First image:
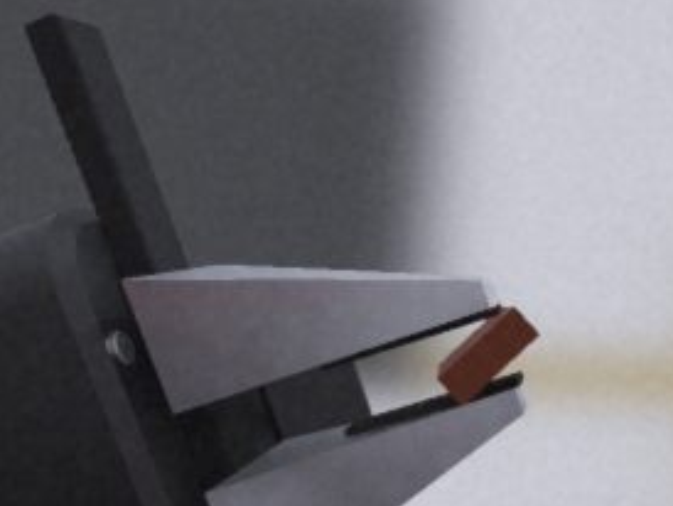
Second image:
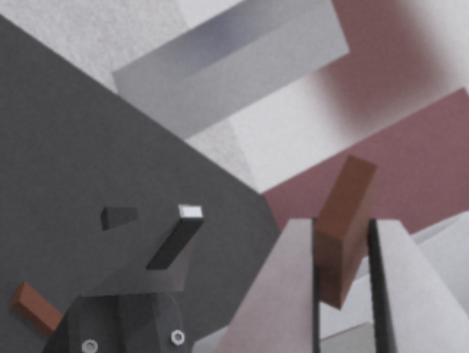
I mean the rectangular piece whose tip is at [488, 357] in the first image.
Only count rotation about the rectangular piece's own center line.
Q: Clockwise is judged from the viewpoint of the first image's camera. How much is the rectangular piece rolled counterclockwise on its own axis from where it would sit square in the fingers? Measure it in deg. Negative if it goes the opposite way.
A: 24.8
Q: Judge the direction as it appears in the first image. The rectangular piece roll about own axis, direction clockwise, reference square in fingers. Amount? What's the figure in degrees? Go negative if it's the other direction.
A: -24.8
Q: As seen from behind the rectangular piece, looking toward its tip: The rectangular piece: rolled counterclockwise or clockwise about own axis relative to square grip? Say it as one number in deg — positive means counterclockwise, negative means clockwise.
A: -24.8
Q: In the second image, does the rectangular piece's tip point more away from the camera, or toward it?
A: away
